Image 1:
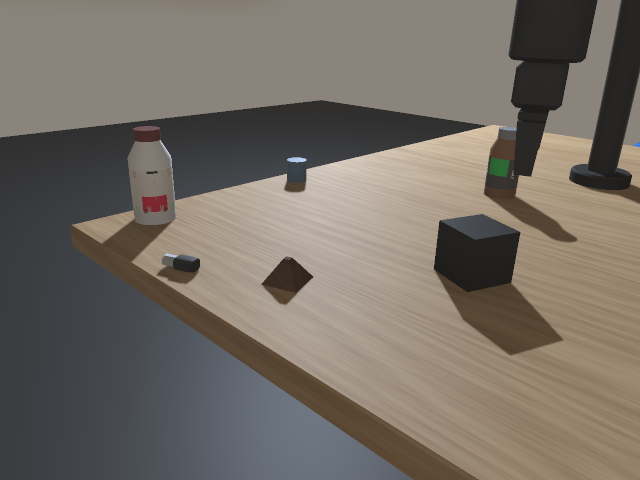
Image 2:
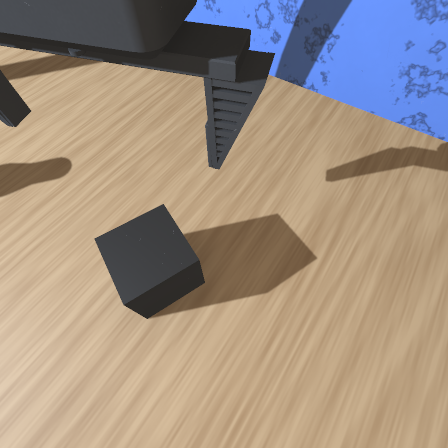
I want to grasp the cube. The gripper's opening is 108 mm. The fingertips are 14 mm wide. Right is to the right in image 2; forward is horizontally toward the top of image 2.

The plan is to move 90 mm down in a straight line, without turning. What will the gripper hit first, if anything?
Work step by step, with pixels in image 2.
Path of the gripper's tip: [113, 137] to [155, 222]
Height above the table: 119 mm to 29 mm
Nothing is in the way.
Answer: Nothing
